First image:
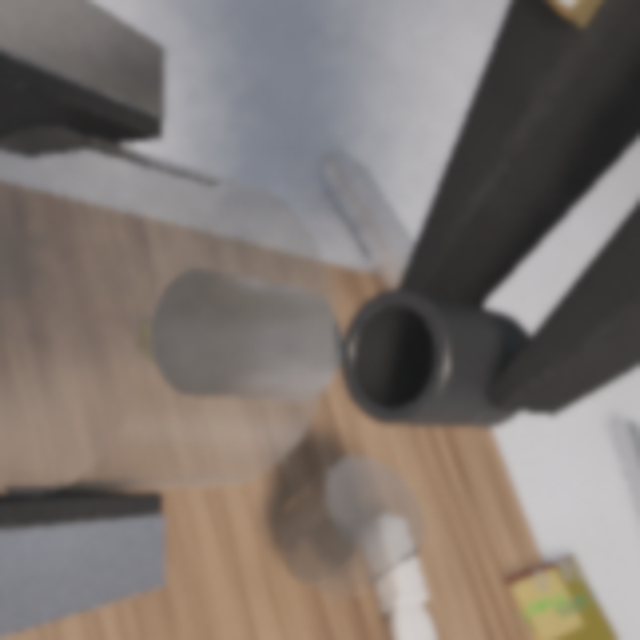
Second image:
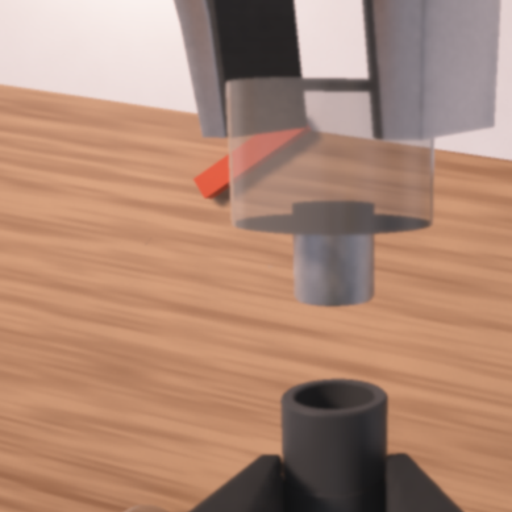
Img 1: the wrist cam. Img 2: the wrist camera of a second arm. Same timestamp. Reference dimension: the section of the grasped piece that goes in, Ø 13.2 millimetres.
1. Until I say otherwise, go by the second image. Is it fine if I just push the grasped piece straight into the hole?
Yes. It's lined up and straight, so slide it straight in.
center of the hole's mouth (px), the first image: (391, 356)
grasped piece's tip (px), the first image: (300, 345)
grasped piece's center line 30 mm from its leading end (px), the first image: (68, 316)
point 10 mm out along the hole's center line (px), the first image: (340, 350)
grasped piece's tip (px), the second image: (334, 298)
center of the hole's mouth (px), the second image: (334, 394)
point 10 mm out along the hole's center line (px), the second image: (334, 337)
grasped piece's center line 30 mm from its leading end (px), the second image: (332, 111)
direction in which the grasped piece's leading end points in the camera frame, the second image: [-0.01, 0.98, 0.20]
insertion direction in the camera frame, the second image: [-0.01, 0.98, 0.20]
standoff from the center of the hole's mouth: 16.8 mm
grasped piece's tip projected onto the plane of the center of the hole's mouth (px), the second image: (335, 394)
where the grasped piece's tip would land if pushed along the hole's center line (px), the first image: (390, 356)
